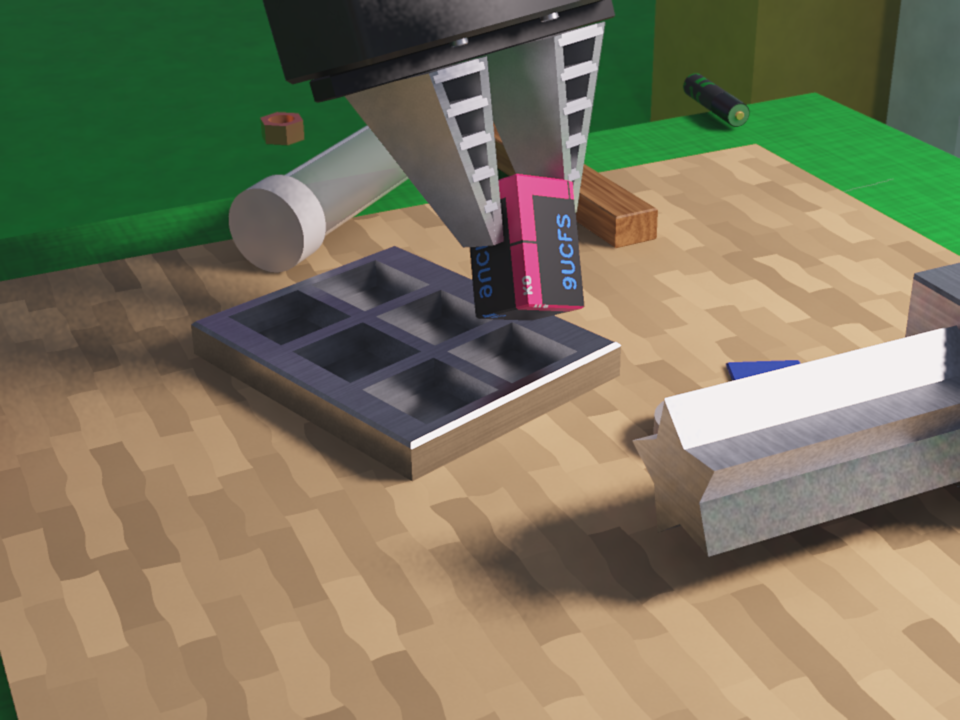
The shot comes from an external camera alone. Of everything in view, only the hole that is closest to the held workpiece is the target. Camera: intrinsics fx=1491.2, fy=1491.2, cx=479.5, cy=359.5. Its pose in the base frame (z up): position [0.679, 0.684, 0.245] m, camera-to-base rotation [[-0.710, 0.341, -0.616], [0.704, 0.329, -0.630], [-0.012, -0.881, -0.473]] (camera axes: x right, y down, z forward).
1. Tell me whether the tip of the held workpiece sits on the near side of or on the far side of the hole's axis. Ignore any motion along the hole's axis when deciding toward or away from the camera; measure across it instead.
Near side

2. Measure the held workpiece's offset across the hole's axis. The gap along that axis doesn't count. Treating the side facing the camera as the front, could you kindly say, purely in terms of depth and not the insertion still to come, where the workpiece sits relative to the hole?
In front of it

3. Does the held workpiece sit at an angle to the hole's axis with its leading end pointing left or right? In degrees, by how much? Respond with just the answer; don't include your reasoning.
Right, 5.4°

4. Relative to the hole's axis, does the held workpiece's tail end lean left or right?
Left
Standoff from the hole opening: 14.4 mm
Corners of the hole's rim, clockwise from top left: (447, 351), (512, 322), (577, 351), (512, 383)

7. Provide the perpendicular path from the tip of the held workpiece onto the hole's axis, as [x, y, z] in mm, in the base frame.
[0.1, -6.9, 0.0]

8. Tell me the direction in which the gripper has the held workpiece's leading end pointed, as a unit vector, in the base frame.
[0.34, 0.46, -0.82]
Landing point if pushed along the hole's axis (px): (530, 359)
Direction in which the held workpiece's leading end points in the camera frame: [0.09, 0.99, -0.11]
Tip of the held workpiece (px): (530, 313)
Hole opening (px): (512, 351)
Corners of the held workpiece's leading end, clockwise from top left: (478, 318), (529, 306), (581, 308), (531, 320)

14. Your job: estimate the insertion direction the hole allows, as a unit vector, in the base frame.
[0.00, 0.00, -1.00]

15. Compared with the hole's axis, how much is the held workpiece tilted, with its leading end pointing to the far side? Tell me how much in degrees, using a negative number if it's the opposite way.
-34.4

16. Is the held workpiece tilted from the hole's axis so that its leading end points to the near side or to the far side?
Near side
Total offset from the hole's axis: 6.9 mm
